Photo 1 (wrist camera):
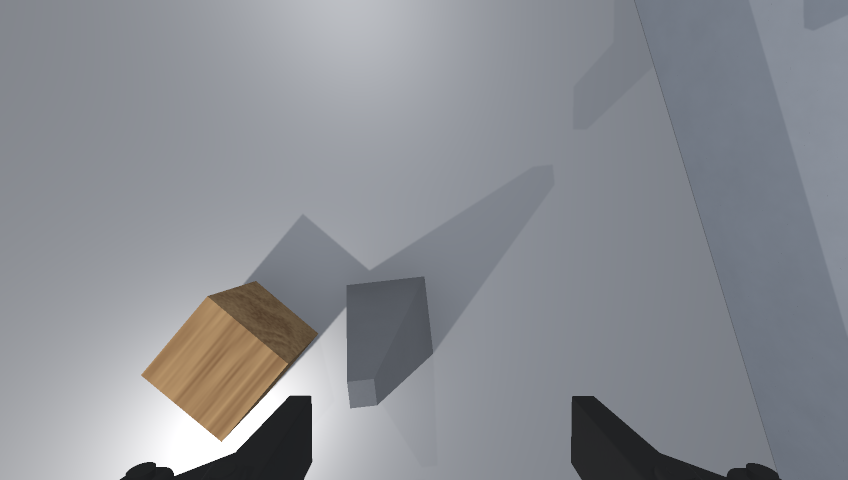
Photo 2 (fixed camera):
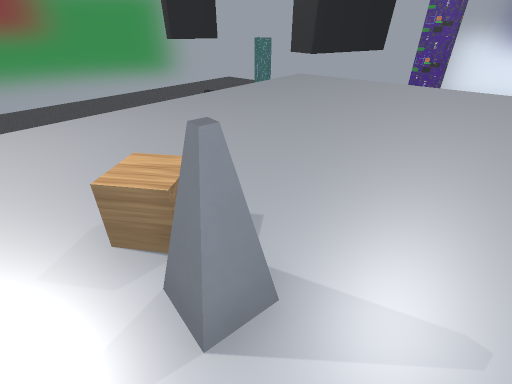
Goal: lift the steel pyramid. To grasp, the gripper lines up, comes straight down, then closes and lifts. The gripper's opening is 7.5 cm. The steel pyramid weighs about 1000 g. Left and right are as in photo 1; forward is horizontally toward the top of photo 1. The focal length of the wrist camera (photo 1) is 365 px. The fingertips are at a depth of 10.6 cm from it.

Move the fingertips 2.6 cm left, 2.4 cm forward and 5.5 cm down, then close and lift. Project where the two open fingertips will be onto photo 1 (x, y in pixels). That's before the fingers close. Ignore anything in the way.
[290, 307] and [462, 307]

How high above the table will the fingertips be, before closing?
8.8 cm

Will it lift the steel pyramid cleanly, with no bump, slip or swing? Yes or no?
No
